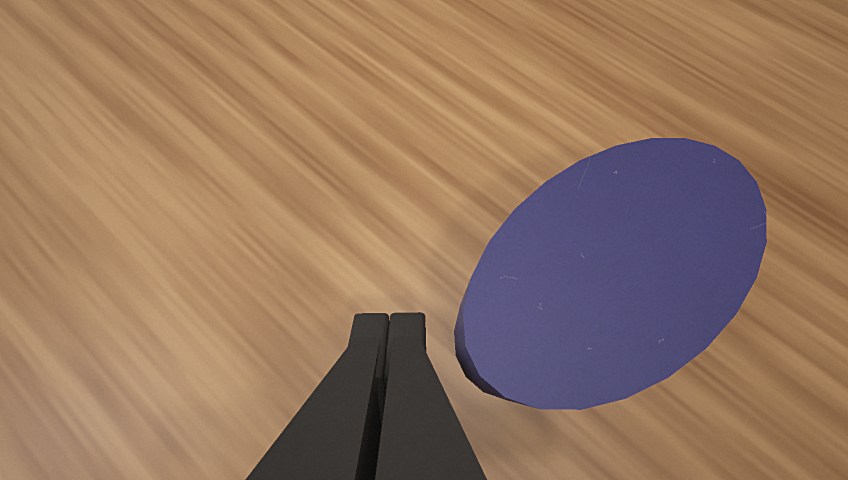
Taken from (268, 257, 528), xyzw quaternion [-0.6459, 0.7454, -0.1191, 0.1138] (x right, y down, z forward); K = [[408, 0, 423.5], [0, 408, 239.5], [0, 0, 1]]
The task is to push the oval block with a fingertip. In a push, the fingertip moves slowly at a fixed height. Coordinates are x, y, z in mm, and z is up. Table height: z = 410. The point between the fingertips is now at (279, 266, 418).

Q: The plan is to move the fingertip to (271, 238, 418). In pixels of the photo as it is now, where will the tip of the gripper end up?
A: (504, 357)

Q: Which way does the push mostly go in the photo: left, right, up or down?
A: right

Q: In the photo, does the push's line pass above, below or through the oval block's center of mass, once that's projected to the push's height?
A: Below it

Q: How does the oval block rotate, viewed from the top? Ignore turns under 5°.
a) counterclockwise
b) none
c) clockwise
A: a
